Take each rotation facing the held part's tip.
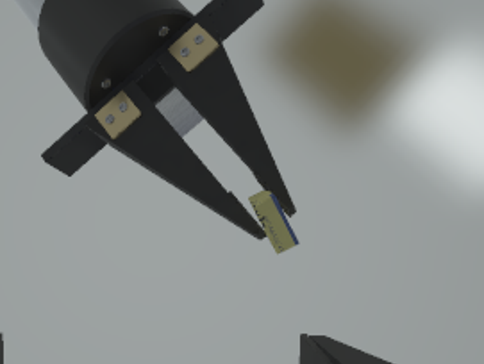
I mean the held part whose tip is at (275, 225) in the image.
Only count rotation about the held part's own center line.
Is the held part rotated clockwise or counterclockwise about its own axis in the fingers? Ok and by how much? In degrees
clockwise, 13 deg

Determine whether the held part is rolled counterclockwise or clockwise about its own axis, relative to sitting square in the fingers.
clockwise
